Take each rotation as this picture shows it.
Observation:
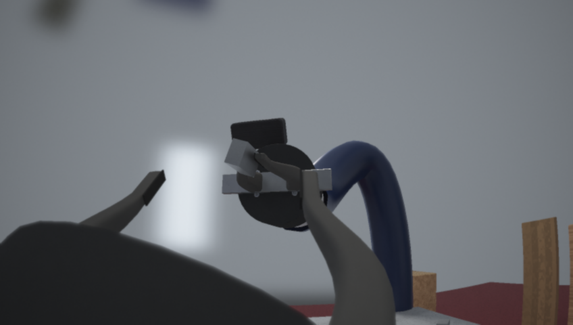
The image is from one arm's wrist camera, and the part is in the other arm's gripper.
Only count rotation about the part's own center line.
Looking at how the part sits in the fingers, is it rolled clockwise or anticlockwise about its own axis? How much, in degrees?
Clockwise, 19 deg
